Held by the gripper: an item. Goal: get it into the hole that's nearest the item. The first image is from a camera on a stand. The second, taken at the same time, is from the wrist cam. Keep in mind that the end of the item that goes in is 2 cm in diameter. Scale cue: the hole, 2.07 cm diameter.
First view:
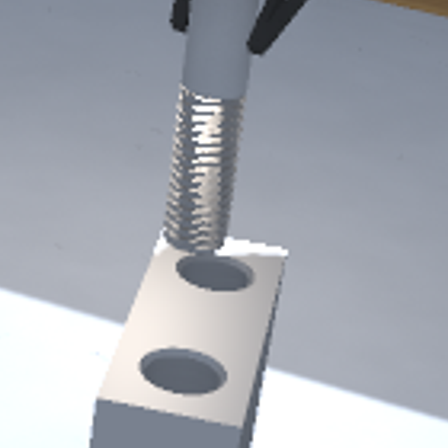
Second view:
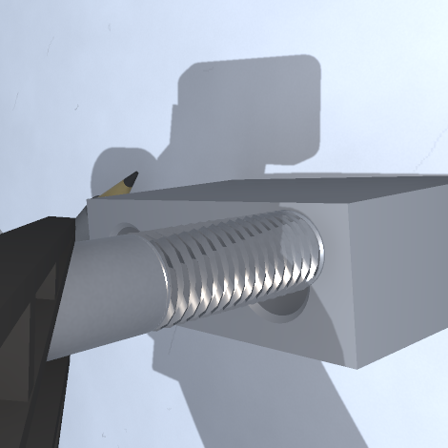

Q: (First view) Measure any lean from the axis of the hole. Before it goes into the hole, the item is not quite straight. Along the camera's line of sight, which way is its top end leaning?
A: Away from the camera
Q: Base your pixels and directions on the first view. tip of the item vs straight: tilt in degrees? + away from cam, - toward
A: -1.8°
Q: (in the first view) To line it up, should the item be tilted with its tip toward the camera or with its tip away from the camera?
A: Tilt it 1.8° with its tip away from the camera.
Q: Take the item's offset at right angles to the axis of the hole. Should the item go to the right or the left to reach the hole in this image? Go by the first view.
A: The right
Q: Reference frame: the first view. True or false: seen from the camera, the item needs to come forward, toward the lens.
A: True
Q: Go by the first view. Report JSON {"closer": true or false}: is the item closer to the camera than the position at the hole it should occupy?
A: {"closer": false}
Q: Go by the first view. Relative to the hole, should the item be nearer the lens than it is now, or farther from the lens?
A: Nearer
